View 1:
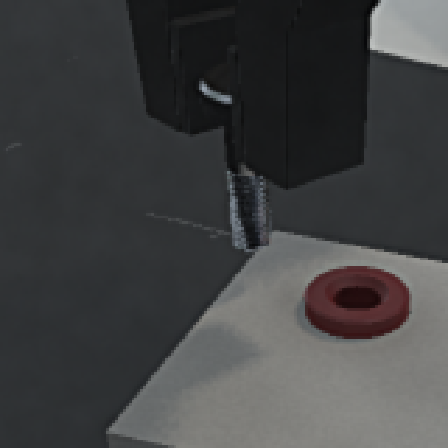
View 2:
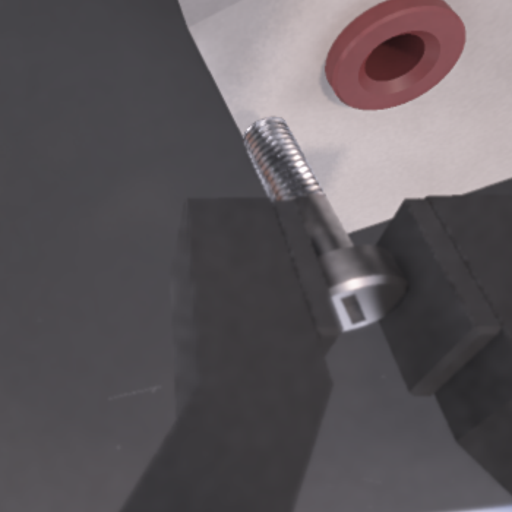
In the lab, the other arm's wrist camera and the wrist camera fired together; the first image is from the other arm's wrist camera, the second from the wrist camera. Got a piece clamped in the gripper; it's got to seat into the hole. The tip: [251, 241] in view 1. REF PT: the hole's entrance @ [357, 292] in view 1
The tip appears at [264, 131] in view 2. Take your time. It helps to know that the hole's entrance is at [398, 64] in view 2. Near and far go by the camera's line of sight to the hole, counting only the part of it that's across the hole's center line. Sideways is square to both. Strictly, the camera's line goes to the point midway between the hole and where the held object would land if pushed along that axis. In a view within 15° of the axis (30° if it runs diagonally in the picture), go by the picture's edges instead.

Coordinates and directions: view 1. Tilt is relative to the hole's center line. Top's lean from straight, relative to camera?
5° toward the camera.
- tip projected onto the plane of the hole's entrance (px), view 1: [252, 263]
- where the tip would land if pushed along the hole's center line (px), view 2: [256, 112]
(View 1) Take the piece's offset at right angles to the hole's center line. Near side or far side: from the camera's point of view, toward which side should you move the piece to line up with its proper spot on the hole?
Near side
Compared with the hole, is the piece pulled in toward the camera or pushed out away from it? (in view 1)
Pushed out
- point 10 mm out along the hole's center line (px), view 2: [435, 115]
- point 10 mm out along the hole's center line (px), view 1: [356, 233]
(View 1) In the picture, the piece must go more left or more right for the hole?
More right
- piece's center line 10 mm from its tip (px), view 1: [247, 184]
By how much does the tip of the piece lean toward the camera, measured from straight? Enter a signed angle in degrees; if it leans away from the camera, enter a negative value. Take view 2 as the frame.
5°
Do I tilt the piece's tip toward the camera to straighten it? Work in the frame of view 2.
No.
